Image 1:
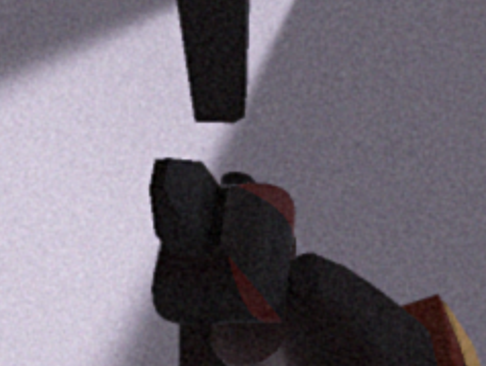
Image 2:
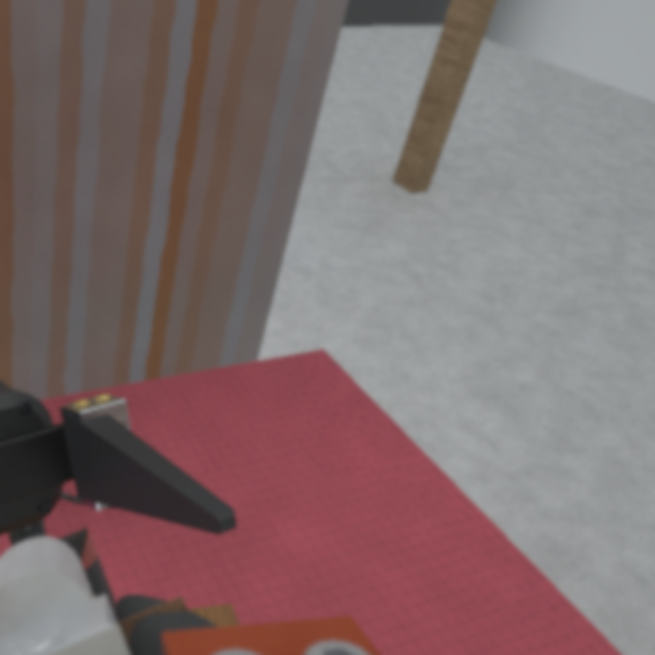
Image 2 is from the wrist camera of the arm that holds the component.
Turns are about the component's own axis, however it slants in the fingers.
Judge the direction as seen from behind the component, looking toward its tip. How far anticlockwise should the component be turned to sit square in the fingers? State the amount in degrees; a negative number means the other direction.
-18
